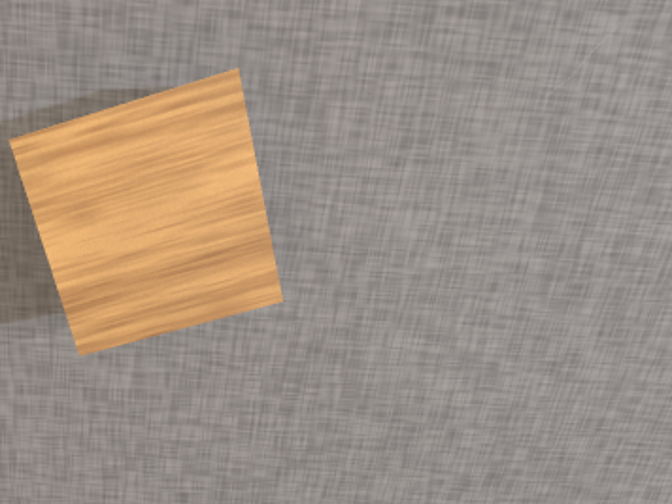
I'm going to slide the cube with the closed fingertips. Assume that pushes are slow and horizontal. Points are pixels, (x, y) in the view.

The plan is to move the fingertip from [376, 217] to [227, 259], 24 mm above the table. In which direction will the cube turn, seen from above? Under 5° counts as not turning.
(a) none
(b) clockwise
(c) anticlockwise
b
